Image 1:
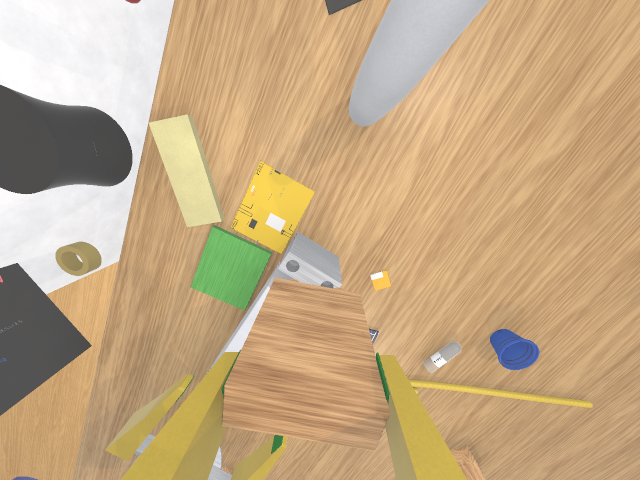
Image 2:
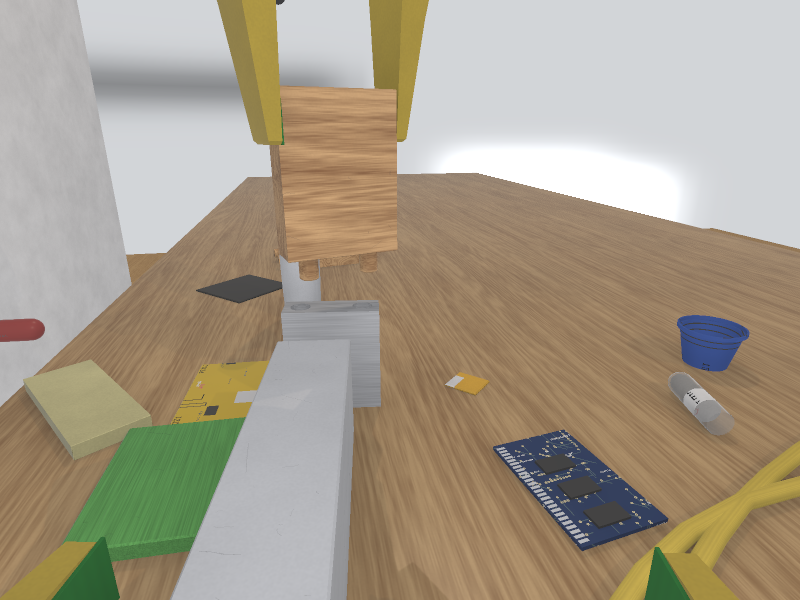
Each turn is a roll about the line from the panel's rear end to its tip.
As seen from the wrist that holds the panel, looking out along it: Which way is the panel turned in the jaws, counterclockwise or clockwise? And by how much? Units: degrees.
11 deg clockwise
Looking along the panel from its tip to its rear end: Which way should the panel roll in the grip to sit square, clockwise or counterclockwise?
clockwise
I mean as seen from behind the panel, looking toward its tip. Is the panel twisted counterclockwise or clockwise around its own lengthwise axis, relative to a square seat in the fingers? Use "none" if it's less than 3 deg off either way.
clockwise
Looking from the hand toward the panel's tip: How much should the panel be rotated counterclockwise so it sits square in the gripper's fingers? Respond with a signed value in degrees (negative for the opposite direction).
11
